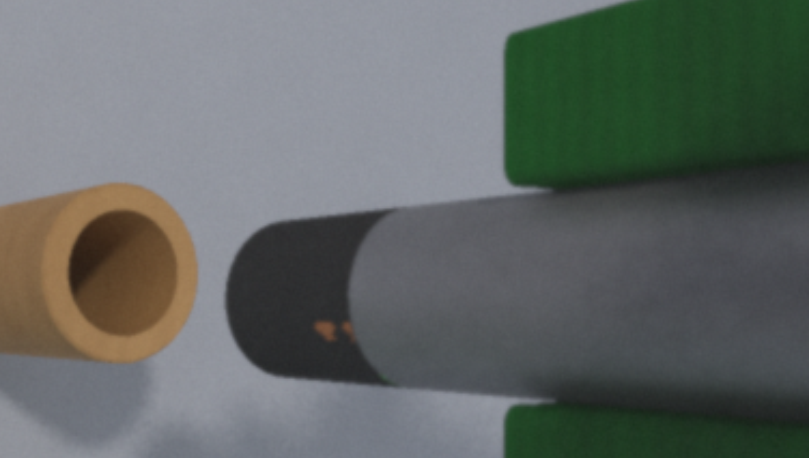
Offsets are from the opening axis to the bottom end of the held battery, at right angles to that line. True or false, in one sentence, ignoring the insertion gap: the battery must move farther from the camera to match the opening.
True, it must move farther from the camera.
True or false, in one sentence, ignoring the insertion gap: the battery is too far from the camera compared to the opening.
False, it is not too far from the camera.
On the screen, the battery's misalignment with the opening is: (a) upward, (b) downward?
(b) downward
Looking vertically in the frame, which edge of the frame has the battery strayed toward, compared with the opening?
The bottom edge
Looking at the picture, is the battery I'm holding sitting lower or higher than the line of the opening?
lower
